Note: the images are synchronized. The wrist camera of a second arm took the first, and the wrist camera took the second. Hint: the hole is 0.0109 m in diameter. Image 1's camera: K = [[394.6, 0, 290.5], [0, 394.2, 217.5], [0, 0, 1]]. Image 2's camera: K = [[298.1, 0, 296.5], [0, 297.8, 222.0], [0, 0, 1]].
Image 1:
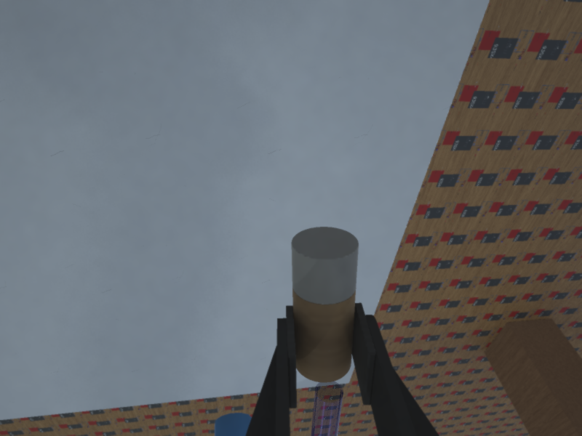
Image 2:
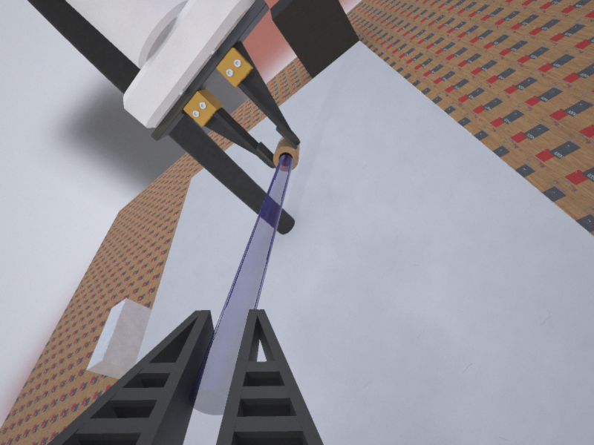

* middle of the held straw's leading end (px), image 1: (329, 391)
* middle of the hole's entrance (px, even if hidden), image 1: (322, 360)
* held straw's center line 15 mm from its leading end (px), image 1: (325, 419)
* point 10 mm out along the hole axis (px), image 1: (322, 381)
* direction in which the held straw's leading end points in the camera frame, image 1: [0.04, -0.90, -0.44]
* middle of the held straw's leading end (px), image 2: (286, 161)
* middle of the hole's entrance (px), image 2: (285, 159)
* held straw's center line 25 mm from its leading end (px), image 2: (282, 173)
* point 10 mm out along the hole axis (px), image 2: (284, 163)
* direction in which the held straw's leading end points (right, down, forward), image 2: [0.07, -0.49, 0.87]
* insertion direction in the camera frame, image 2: [0.03, -0.46, 0.89]
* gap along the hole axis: 14.0 mm
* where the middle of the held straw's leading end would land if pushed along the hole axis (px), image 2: (287, 156)
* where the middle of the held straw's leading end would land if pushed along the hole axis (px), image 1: (330, 361)

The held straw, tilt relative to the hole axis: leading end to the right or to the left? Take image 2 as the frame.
right

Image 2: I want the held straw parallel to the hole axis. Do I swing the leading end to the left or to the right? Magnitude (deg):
2° left

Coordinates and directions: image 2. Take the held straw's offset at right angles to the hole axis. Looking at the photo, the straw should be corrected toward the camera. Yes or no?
No

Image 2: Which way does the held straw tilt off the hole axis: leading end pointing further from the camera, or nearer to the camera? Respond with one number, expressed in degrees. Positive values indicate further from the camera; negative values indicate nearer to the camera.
-3

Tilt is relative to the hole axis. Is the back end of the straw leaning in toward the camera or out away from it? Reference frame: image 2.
away
